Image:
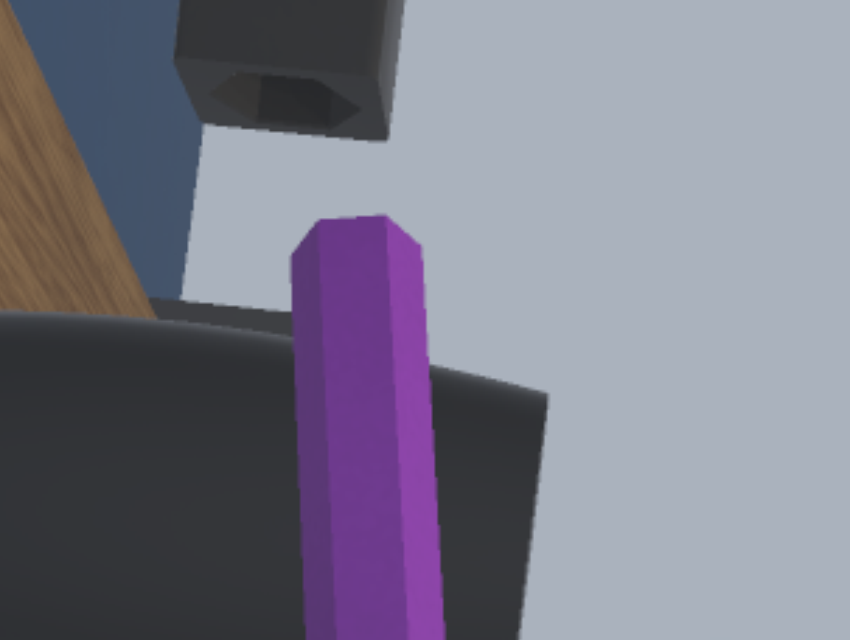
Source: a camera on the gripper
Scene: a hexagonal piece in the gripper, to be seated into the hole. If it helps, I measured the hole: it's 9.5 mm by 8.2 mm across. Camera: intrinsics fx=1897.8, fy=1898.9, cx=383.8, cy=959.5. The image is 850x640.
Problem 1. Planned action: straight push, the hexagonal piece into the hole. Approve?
Not yet. Tilt the hexagonal piece's rear end 8 degrees to the left and 18 degrees away from the viewer, pivoting on its leading end. Move the hexagonal piece 5.4 mm to the left and 4.4 mm away from the viewer. Then slide it straight in.
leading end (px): (355, 251)
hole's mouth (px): (284, 101)
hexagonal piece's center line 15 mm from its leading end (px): (367, 475)
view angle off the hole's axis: 71 degrees
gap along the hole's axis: 9.7 mm
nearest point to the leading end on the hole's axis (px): (267, 258)
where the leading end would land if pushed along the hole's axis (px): (374, 89)
